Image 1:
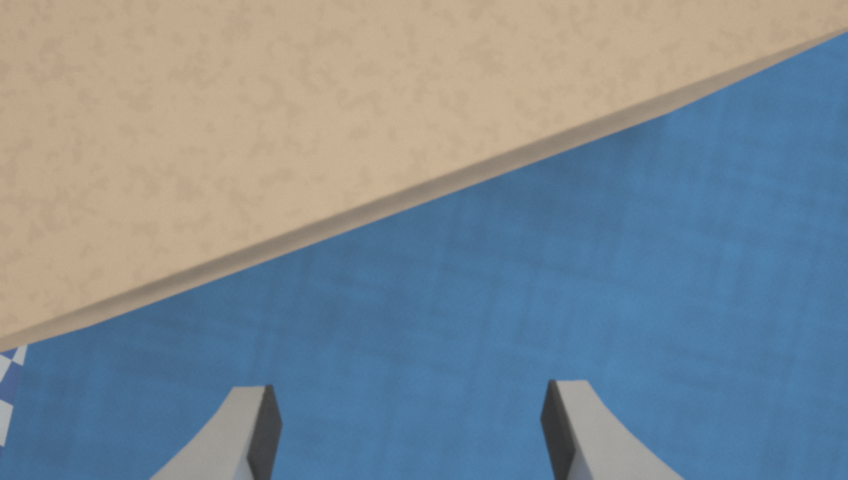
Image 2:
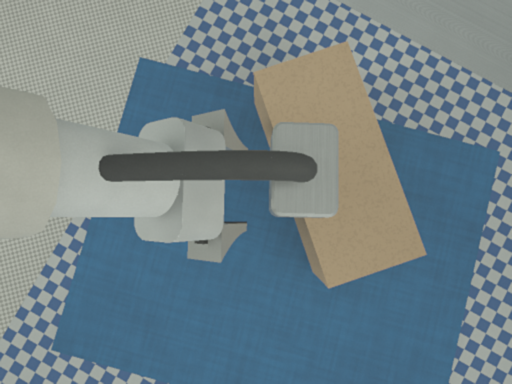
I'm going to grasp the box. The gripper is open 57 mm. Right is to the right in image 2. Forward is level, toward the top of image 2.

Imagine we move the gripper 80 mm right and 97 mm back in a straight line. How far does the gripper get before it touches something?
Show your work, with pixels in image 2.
Path of the gripper's tip: [241, 189] to [332, 300]
Height above the table: 46 mm to 46 mm
After 68 mm, a finger hits the box at [297, 208].
Answer: About 68 mm
